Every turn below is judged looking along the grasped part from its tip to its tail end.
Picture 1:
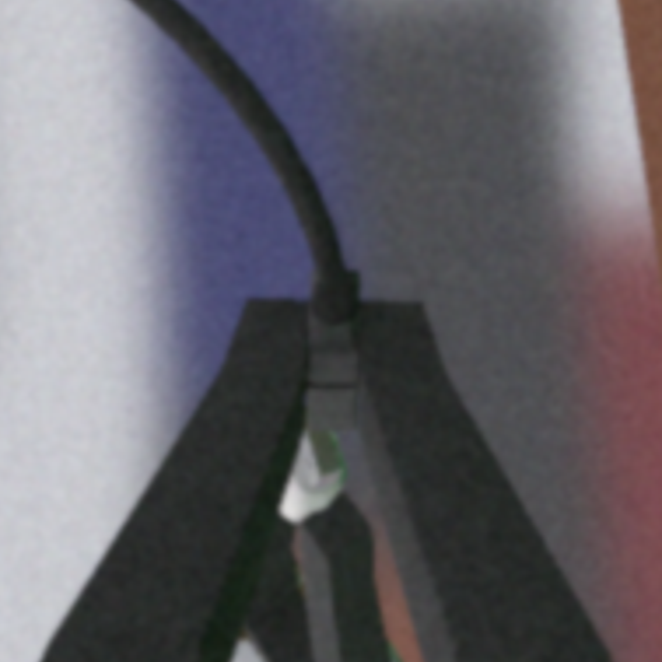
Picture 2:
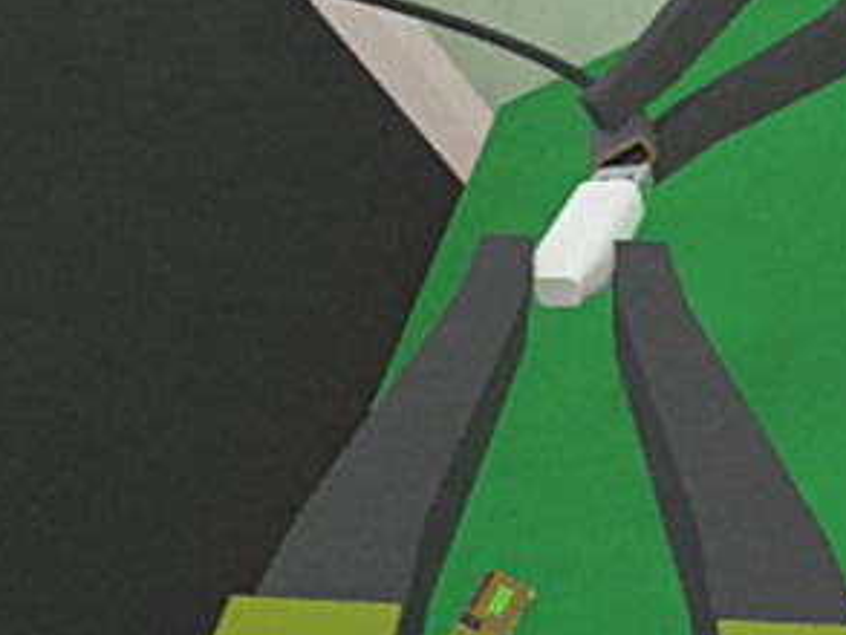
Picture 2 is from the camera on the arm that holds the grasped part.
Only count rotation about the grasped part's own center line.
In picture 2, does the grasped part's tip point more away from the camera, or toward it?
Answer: away
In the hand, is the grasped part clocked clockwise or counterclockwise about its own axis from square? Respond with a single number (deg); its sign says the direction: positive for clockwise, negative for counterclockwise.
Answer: 16.3
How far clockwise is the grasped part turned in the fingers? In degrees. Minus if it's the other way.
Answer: 16.3
